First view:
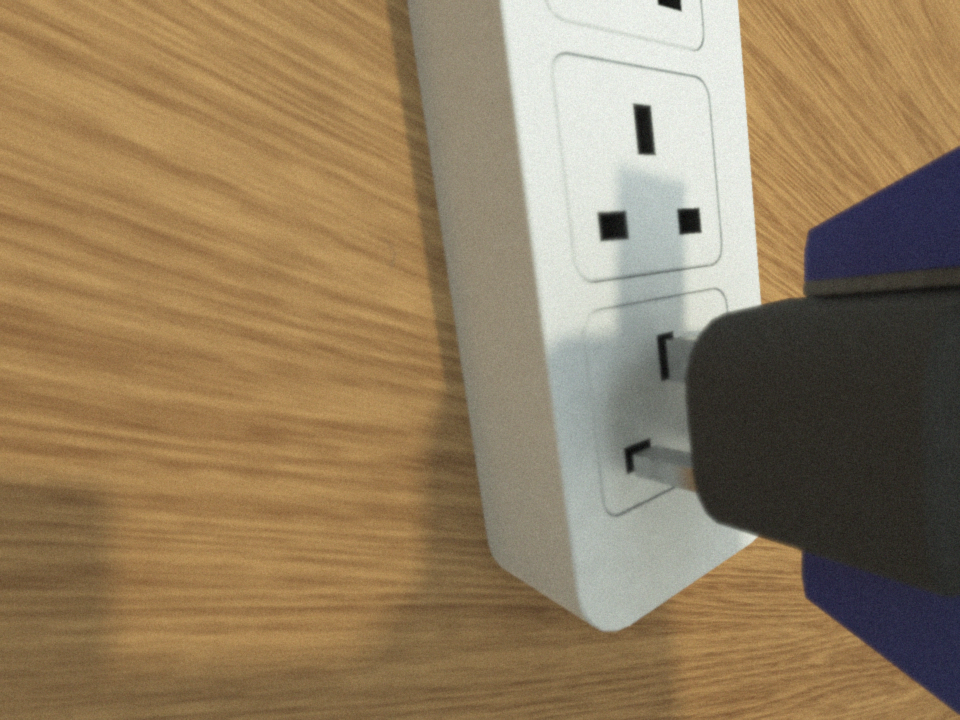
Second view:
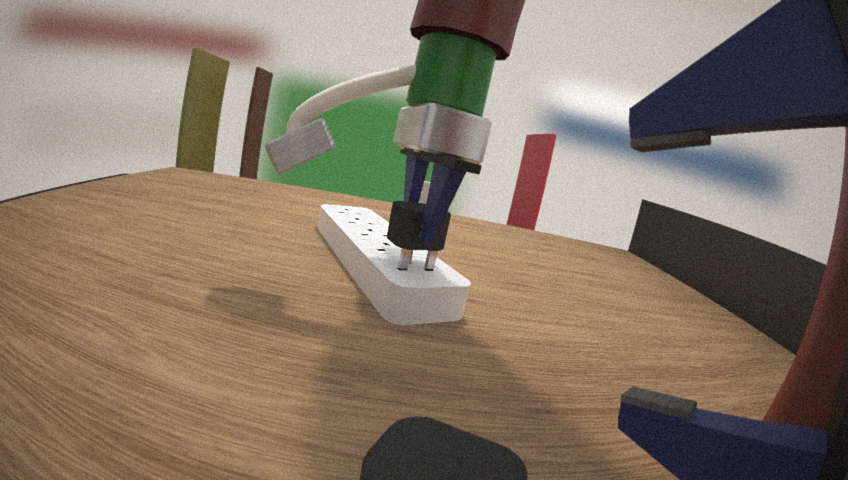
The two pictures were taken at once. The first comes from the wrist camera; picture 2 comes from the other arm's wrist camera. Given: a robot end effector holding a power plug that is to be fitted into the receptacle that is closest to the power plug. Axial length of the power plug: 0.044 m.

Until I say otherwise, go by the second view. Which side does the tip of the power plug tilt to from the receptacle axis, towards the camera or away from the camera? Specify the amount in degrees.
0 deg
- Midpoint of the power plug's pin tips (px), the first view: (676, 396)
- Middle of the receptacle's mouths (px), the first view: (670, 393)
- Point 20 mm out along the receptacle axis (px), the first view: (776, 403)
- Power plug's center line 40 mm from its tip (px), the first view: (946, 424)
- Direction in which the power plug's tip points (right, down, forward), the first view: [-0.54, -0.03, 0.84]
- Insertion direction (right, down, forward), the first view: [-0.54, -0.02, 0.84]
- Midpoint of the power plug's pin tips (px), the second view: (410, 263)
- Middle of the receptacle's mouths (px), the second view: (410, 264)
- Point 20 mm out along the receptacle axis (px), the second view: (415, 239)
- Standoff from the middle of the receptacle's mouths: 1 mm
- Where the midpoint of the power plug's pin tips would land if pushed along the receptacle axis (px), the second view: (410, 265)
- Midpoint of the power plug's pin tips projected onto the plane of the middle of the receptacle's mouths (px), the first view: (671, 396)
